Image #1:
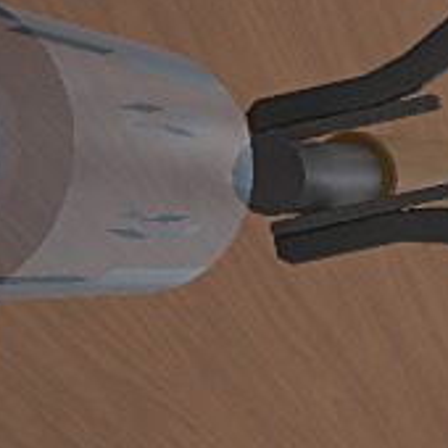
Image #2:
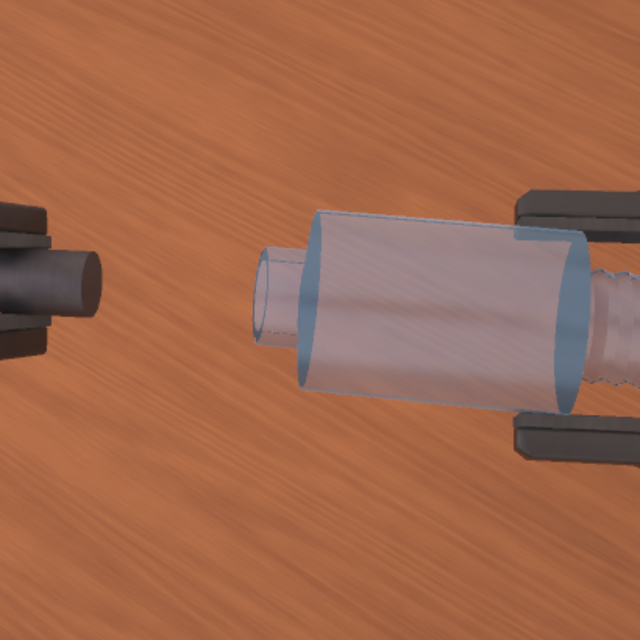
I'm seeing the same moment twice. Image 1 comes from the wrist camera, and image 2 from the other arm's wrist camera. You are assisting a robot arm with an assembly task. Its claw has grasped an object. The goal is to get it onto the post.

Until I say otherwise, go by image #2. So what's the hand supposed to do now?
Tilt the object's back end 2 degrees toward the top of the picture, pivoting on its leading end. Shift the object 1.8 mm toward the viewer. Then slide it straight on.
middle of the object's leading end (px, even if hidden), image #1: (168, 174)
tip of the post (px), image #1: (268, 176)
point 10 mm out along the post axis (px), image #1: (239, 176)
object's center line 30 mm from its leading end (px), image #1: (39, 159)
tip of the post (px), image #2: (92, 284)
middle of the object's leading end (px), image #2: (261, 295)
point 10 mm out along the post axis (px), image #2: (152, 287)
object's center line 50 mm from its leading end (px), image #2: (578, 324)
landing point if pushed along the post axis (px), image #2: (95, 287)
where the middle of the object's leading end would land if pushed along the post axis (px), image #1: (256, 176)
